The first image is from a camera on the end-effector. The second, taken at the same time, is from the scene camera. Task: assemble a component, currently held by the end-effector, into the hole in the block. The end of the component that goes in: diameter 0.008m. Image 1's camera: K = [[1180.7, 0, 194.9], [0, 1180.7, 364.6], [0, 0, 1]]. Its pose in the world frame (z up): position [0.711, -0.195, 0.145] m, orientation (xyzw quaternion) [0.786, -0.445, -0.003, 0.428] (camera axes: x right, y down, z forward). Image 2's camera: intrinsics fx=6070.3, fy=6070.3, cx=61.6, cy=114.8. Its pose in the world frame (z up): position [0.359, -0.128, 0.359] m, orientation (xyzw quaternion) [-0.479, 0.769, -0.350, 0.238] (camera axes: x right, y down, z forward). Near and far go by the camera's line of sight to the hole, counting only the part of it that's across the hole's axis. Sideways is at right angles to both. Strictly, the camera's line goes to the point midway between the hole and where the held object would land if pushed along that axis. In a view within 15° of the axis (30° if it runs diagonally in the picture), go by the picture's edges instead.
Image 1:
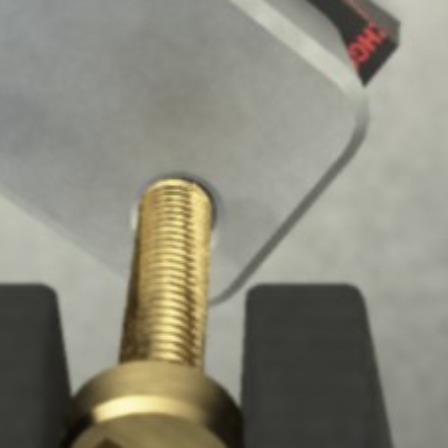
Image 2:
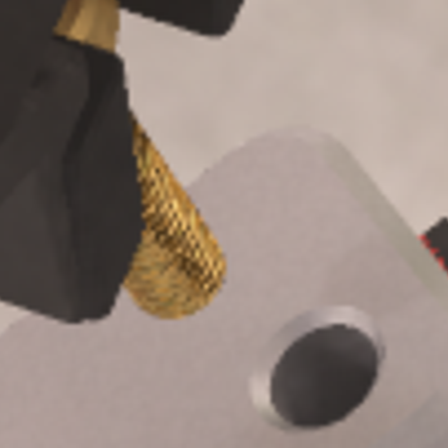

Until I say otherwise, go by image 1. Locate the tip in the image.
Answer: [175, 209]

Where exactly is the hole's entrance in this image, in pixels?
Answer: [178, 217]

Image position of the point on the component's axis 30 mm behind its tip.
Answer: [159, 385]

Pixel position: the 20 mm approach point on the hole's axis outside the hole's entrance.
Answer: [176, 288]

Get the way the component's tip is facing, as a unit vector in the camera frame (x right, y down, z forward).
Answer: [0.03, -0.62, 0.79]

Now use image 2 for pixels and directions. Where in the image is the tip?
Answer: [178, 276]

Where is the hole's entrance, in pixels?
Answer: [317, 368]

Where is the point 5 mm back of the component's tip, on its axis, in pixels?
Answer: [158, 245]

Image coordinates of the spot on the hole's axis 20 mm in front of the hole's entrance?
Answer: [204, 233]

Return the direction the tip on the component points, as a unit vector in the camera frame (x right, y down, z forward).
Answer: [0.33, 0.49, 0.81]

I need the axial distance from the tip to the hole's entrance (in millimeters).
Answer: 12.9 mm

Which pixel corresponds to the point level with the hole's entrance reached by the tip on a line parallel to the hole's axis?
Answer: [252, 362]

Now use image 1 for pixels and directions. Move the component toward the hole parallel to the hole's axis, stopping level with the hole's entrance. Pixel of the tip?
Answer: [177, 169]

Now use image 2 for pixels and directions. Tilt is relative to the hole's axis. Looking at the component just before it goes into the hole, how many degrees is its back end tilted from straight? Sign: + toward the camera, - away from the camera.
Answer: +9°

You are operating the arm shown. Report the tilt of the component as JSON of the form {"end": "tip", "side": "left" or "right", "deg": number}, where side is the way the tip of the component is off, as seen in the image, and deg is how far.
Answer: {"end": "tip", "side": "left", "deg": 4}

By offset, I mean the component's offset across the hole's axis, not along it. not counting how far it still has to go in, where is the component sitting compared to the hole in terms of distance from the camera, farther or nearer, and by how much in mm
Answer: farther, 4.9 mm

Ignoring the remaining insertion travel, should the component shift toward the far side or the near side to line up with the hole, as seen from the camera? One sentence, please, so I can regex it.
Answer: It should shift toward the near side.

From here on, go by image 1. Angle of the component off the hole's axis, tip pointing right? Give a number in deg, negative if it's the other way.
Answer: 2

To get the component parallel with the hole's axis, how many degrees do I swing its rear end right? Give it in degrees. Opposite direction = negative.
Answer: 2
